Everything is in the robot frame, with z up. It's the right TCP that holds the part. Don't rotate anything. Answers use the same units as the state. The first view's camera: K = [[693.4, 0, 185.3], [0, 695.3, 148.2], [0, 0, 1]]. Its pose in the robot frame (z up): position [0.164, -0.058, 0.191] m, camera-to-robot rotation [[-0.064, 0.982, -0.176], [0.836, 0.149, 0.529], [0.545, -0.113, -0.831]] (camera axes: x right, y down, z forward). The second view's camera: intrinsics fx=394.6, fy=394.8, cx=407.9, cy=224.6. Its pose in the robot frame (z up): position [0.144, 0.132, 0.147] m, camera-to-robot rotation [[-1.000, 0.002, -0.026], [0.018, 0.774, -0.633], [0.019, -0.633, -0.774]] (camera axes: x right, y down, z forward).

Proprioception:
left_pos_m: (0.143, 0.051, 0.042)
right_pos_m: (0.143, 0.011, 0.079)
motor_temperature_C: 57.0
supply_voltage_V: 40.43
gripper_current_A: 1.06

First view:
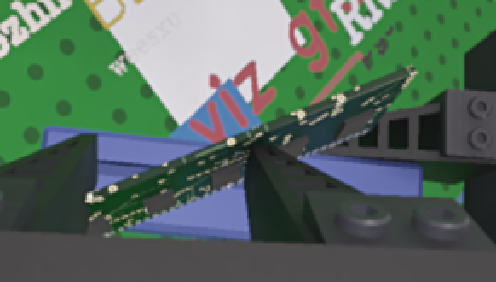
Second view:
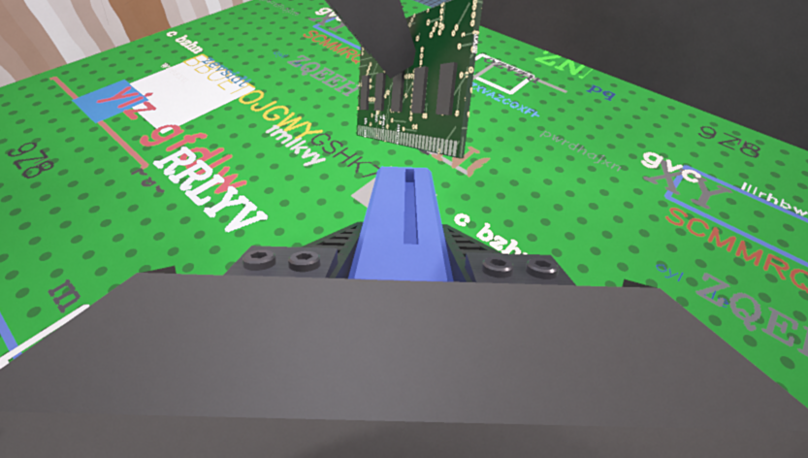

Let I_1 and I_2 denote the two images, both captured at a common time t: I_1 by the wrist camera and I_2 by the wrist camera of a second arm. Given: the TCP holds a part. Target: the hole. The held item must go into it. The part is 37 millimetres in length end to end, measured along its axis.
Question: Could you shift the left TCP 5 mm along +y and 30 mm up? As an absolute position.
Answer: (0.143, 0.056, 0.072)
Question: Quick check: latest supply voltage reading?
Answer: 40.43 V
